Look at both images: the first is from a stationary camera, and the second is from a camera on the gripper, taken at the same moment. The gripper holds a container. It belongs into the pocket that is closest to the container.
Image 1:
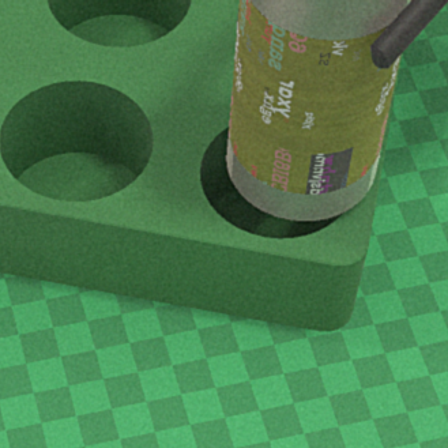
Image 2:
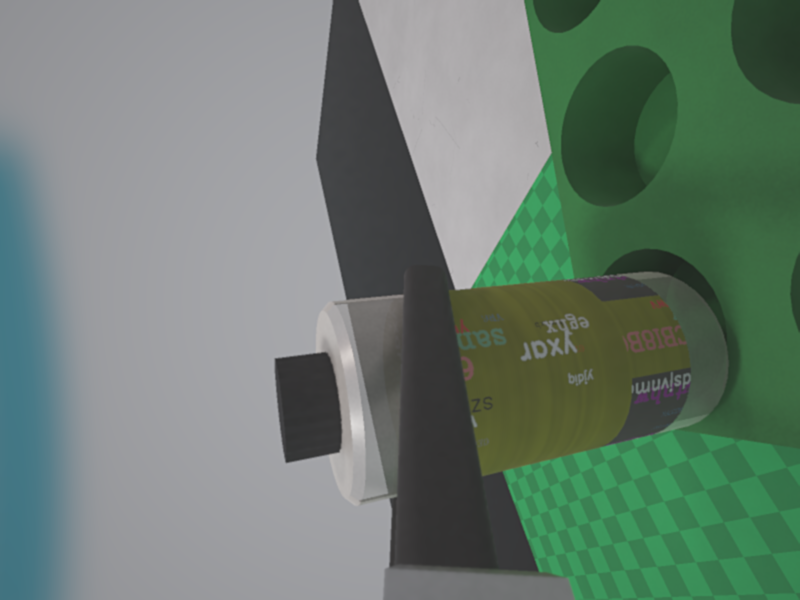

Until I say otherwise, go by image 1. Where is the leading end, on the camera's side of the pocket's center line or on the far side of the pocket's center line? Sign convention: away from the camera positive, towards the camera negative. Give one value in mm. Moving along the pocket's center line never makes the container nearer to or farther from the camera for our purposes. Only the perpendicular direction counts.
3.4

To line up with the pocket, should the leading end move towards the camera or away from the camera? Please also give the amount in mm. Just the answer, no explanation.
3.4 mm towards

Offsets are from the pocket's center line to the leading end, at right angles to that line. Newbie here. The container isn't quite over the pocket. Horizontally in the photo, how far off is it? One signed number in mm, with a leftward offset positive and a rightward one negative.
-6.8 mm

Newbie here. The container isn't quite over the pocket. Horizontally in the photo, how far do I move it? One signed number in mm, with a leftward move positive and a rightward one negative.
+6.8 mm

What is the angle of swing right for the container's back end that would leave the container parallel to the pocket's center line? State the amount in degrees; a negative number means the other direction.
1

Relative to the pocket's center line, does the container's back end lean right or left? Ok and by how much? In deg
1 deg left

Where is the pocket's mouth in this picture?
(277, 175)

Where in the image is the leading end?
(300, 164)

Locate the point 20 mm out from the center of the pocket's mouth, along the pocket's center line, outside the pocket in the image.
(283, 134)

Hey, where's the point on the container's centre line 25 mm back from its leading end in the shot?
(308, 112)

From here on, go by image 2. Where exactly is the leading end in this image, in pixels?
(655, 348)

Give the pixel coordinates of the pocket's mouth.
(648, 326)

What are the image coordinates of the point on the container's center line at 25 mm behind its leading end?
(590, 358)

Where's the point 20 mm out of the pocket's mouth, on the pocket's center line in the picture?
(598, 334)

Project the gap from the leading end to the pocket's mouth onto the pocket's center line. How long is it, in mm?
2.7 mm

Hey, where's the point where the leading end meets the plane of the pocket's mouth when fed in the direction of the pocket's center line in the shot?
(662, 347)

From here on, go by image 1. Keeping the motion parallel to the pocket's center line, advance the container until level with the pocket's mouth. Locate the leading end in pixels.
(300, 170)
